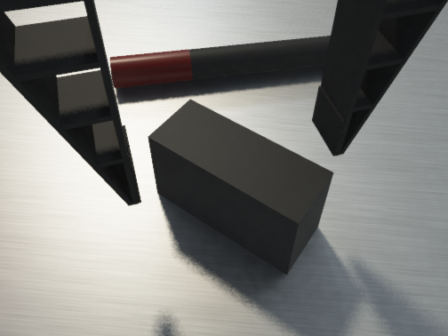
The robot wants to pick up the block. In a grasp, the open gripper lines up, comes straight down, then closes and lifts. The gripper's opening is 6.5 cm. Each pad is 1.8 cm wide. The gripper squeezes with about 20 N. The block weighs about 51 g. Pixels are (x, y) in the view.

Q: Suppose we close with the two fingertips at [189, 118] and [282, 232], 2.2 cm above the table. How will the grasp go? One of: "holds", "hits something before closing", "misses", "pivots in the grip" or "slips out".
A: hits something before closing
